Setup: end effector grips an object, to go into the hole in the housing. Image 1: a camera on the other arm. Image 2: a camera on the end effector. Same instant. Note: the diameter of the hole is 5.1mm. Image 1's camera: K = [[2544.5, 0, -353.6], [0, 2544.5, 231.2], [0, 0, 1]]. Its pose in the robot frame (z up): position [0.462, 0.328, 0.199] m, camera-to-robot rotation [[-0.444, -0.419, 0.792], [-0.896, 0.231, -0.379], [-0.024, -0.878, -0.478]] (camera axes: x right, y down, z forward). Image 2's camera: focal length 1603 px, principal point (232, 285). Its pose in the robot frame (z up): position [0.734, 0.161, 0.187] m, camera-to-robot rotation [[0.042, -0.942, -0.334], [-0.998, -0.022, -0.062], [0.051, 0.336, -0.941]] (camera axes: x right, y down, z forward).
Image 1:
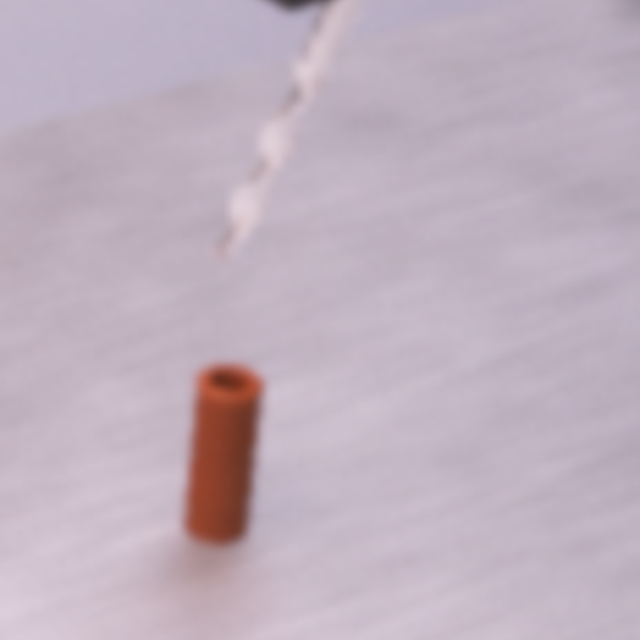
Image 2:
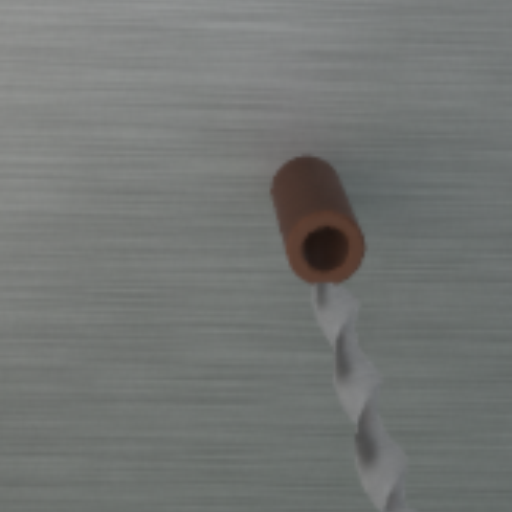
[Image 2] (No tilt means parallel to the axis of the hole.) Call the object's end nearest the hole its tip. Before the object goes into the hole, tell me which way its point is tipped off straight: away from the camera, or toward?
Toward
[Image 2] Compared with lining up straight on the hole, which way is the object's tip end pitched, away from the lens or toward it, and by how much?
Toward the lens, 18°
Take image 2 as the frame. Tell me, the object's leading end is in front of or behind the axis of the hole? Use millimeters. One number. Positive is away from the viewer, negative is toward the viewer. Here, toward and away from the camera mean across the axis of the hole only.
-2.1
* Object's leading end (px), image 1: (225, 254)
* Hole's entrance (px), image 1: (230, 379)
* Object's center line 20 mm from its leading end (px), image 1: (281, 134)
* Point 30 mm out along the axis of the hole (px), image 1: (251, 173)
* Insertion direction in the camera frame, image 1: [0.02, 0.88, 0.48]
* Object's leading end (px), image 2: (332, 292)
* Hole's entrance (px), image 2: (326, 249)
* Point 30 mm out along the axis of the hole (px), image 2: (361, 354)
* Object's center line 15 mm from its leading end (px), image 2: (361, 393)
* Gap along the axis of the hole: 18.1 mm
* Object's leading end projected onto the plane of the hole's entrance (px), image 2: (313, 235)
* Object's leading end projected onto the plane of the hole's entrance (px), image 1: (213, 376)
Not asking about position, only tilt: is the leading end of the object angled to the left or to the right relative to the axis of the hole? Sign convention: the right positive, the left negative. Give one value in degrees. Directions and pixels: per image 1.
-15
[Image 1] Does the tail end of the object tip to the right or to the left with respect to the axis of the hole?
Right
